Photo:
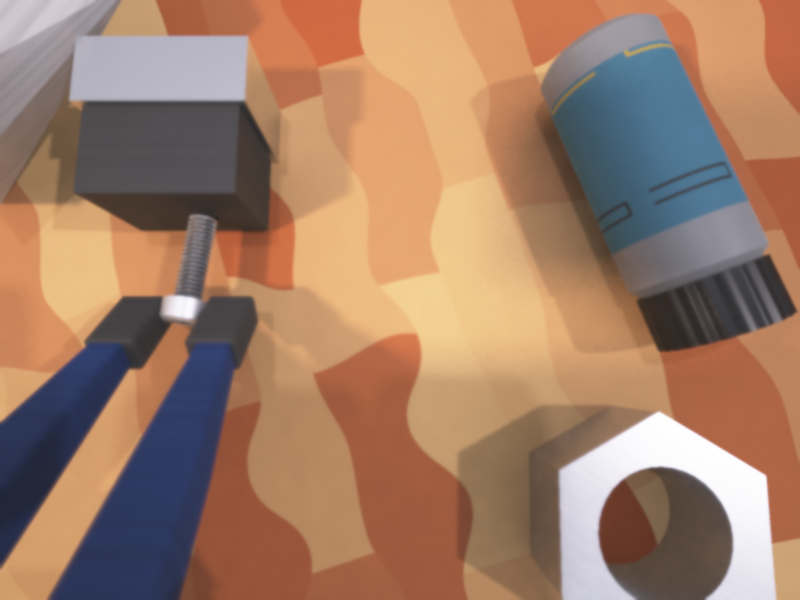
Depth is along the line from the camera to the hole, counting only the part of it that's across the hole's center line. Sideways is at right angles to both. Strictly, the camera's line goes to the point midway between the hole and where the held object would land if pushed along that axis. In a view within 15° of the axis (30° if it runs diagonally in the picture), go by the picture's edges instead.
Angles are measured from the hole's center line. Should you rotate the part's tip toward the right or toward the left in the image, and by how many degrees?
Toward the left, 7°
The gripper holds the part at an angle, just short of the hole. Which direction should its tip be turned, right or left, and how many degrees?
Left, 7 degrees
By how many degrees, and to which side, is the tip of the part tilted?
7° to the right
